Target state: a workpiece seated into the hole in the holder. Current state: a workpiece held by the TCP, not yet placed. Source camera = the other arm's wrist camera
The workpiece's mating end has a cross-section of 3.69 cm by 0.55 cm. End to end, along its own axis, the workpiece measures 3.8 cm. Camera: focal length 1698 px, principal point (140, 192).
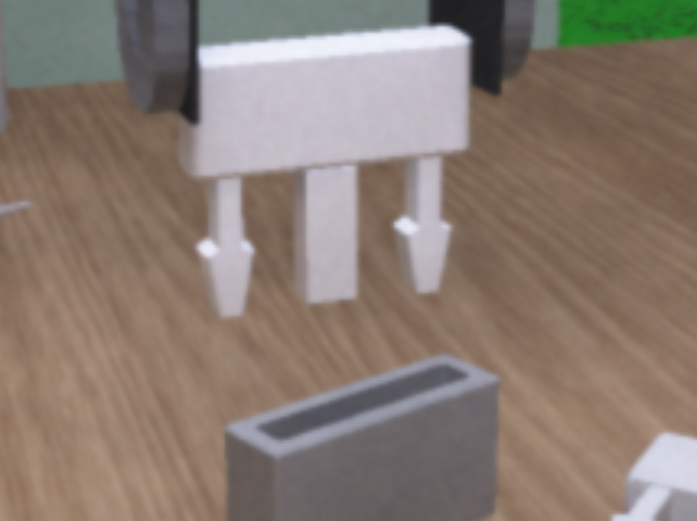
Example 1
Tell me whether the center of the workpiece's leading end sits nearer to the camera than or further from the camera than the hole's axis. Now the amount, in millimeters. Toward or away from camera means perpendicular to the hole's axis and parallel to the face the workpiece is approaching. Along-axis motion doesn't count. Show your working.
Lower end at (325, 297), hole at (365, 400)
Gap along the axis ≈ 18.5 mm
Pushed straight in, it lands at (325, 415)
Its miss has a component of 15.3 px nearer to the camera
Scale that way ≈ 2.83 px/mm
Offset = 15.3 / 2.83 = 5.4 mm
Answer: 5.4 mm nearer

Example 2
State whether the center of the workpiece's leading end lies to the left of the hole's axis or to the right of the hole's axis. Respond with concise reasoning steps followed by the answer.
Lower end at (325, 297), hole at (365, 400)
Gap along the axis ≈ 18.5 mm
Pushed straight in, it lands at (325, 415)
Its miss has a component of 40.0 px to the left
Scale that way ≈ 6.79 px/mm
Offset = 40.0 / 6.79 = 5.9 mm
Answer: left

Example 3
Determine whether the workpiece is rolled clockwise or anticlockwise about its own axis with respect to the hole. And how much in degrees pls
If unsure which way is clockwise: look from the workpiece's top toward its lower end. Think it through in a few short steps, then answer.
Across its lower end, its midline runs from (214, 311) to (433, 284)
Matched to the hole, that would run from (232, 324) to (411, 272)
So it's rolled about 20° clockwise
Answer: 20° clockwise

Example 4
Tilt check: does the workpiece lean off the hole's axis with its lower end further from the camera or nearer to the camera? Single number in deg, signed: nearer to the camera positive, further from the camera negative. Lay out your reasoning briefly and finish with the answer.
If it were straight, the workpiece would be seen about 69° from end-on
It's seen about 69° from end-on
Its top leans 69 - 69 = 0°
Answer: 0
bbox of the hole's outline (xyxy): [252, 363, 472, 442]
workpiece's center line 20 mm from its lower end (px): (325, 164)
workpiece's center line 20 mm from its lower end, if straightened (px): (325, 164)
